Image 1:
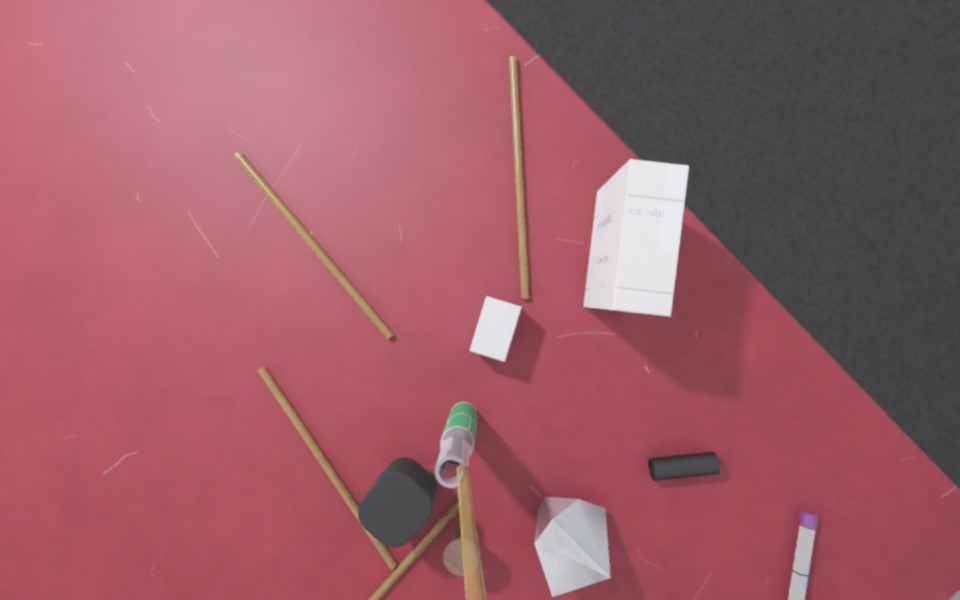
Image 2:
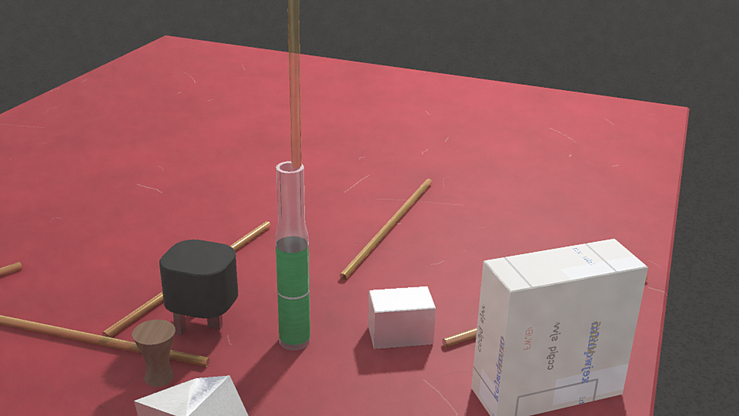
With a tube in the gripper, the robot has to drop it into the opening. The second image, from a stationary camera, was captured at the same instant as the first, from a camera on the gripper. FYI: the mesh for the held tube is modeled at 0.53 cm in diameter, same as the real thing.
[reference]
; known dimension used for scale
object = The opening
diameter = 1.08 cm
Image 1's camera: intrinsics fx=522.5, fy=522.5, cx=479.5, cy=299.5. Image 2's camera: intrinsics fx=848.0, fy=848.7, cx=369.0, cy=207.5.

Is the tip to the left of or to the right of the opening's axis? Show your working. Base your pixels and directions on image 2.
Tip at (296, 165), opening at (289, 167)
Gap along the axis ≈ 2.9 mm
Pushed straight in, it lands at (296, 170)
Its miss has a component of 6.6 px to the right
Scale that way ≈ 1.93 px/mm
Offset = 6.6 / 1.93 = 3.4 mm
Answer: Right
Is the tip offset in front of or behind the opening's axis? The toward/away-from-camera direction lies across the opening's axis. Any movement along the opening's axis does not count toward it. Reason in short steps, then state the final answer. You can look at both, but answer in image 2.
Image 2: tip at (296, 165), opening at (289, 167)
Image 1: tip at (462, 470), opening at (451, 471)
Let g be the gap along the axis, d the offset away from image 2's camera, and s the offset to the right in image 2
s ≈ 3.4 mm
In image 2 it looks 0.8 mm out along the axis: 0.91 g + 0.42 d = 0.8
In image 1 it looks 4.8 mm across the axis (right is positive): -0.99 d + 0.13 s = 4.8
Solving: g = 2.9 mm, d = -4.4 mm
Answer: In front
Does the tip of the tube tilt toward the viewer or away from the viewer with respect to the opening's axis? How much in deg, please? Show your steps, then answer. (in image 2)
If it were straight, the tube would be seen about 65° from end-on
It's seen about 60° from end-on
Its tail end leans 65 - 60 = 5° toward the viewer, so its tip points away from the viewer
Answer: Away, 5°
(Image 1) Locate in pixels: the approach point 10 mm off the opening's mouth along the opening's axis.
(449, 479)
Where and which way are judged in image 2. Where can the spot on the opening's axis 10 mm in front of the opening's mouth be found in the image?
(289, 149)
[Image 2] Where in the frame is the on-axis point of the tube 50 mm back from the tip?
(294, 76)
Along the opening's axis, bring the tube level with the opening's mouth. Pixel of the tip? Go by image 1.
(462, 468)
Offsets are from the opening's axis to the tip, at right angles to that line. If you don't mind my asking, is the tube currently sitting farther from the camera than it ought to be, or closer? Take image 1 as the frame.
closer
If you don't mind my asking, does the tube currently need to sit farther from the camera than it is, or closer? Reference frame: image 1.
farther
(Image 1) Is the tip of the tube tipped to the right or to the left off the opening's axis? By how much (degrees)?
Left, 5°
